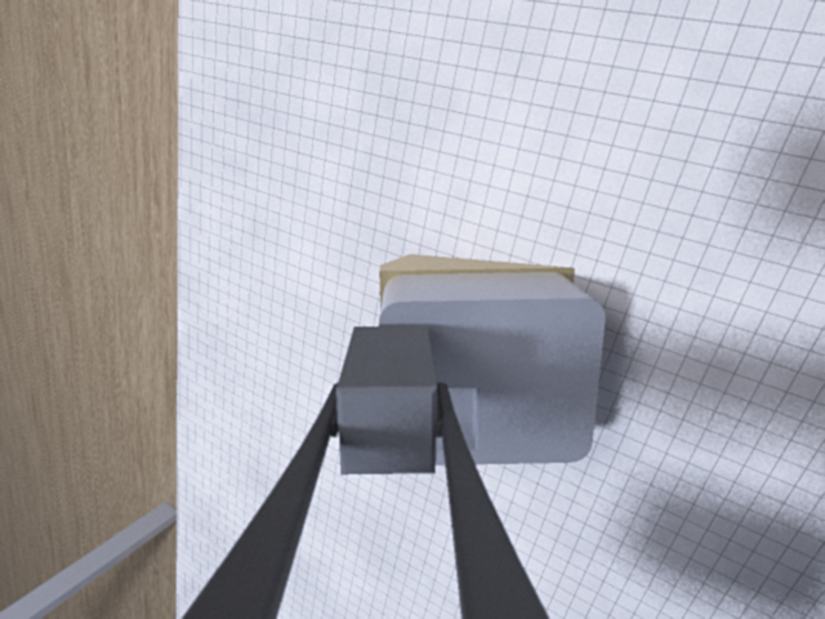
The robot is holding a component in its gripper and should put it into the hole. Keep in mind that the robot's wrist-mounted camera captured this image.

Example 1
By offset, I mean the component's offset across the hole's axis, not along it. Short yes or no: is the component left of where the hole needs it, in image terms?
Yes
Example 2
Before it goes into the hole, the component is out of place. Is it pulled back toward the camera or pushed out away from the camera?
Pulled back
